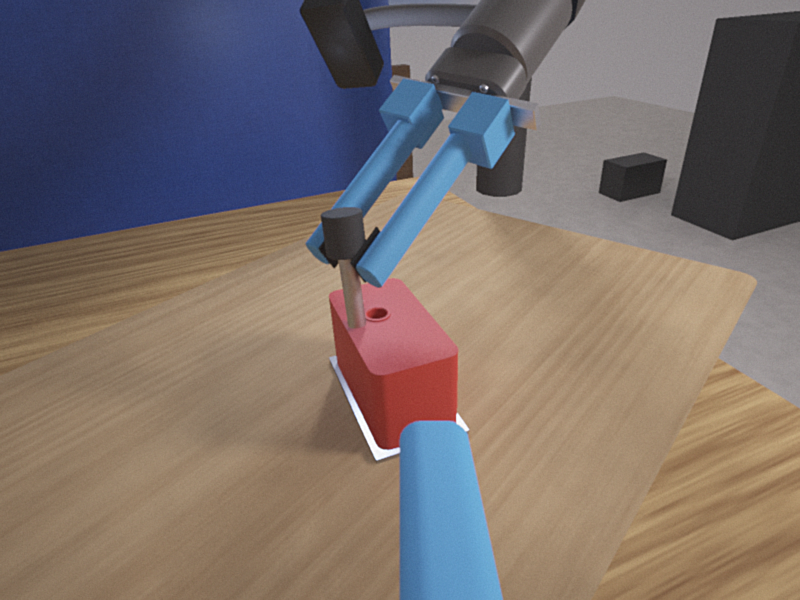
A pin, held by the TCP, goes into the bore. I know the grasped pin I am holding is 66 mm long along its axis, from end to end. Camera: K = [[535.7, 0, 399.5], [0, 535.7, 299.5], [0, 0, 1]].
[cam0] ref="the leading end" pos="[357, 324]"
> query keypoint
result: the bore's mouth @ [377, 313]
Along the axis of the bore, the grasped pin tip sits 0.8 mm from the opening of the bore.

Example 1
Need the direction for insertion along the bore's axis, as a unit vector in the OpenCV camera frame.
[0.04, 0.86, 0.51]
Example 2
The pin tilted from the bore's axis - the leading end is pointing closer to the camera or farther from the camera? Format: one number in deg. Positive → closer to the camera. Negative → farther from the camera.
7
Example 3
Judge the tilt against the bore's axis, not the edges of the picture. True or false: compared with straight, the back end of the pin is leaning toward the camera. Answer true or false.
false
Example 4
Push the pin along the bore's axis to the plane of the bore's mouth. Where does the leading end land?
[357, 325]
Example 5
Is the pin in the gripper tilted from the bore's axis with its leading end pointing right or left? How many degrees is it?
Right, 2°
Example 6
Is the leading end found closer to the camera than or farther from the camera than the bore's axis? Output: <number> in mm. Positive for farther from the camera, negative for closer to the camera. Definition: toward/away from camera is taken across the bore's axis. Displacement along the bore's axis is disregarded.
-11.6
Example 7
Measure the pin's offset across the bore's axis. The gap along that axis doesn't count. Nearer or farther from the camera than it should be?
nearer
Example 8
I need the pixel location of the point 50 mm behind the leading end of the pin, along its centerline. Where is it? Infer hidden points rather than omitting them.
[345, 241]
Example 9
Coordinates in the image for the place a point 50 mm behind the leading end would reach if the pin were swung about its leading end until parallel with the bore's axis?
[349, 244]
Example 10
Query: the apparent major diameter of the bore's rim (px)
20 px
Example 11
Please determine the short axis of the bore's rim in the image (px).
11 px
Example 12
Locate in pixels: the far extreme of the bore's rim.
[376, 307]
